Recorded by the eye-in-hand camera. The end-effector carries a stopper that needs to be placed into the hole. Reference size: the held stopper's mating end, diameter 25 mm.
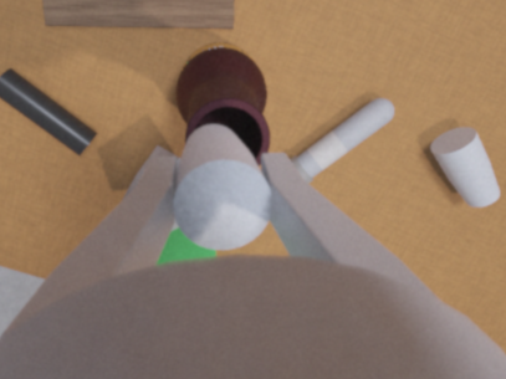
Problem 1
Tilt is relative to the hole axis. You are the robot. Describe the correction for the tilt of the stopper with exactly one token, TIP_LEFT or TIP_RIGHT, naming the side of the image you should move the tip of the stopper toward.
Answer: TIP_RIGHT
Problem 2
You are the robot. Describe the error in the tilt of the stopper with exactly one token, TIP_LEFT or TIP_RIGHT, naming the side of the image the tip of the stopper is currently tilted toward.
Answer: TIP_LEFT
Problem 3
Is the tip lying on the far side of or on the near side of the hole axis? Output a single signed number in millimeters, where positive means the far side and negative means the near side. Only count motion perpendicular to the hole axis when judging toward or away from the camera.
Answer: 2.9
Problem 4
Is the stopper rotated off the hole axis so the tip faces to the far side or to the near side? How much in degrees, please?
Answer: 0°
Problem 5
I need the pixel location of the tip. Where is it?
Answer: [212, 151]
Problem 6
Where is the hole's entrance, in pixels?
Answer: [227, 140]
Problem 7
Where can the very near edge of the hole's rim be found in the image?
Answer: [225, 106]
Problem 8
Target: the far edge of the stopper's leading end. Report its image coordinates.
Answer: [215, 176]
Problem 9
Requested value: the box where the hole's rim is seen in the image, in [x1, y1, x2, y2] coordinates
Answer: [193, 106, 262, 173]
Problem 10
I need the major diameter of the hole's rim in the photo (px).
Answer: 70 px
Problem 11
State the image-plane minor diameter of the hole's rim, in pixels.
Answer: 66 px
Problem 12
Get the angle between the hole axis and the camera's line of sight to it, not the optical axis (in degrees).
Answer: 18°
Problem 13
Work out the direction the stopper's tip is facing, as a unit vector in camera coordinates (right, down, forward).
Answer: [-0.07, -0.34, 0.94]
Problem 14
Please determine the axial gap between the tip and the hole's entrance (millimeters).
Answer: 1.8 mm
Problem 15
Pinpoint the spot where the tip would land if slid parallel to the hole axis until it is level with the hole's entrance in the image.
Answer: [212, 149]
